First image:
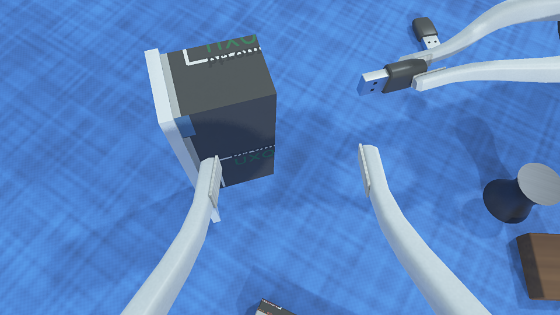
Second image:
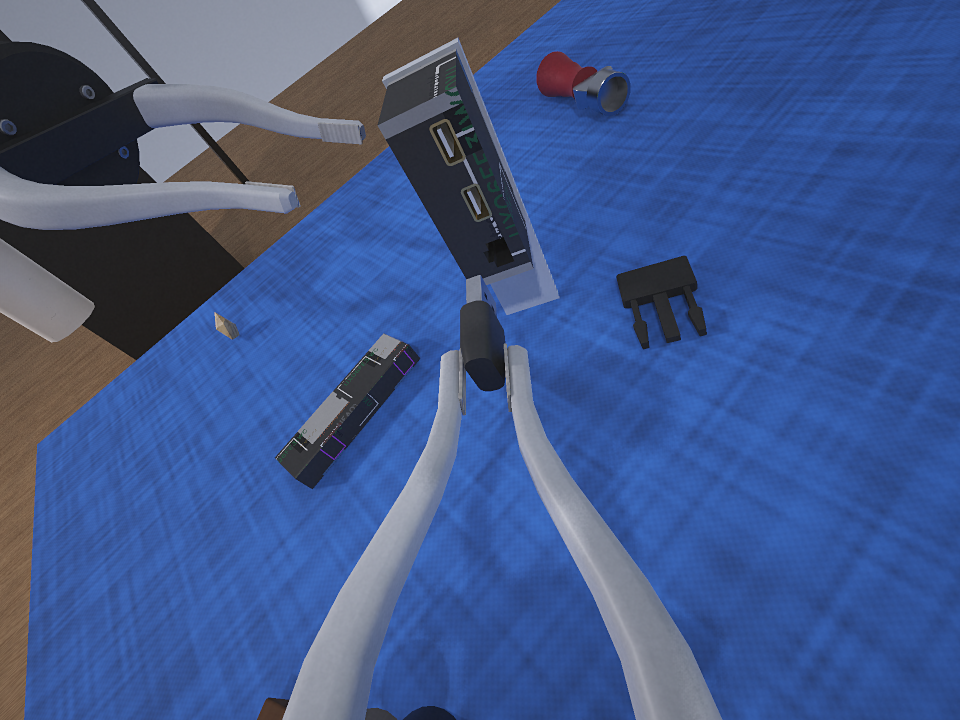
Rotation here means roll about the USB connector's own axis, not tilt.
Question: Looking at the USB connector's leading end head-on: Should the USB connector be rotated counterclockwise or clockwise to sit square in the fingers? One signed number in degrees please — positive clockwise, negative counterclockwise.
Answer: -17
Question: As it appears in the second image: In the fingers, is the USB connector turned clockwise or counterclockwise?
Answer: Counterclockwise
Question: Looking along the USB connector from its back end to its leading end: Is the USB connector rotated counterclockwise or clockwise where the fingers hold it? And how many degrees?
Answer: Counterclockwise, 17°
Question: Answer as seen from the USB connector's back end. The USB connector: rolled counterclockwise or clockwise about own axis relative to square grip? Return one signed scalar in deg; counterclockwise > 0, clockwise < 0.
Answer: +17
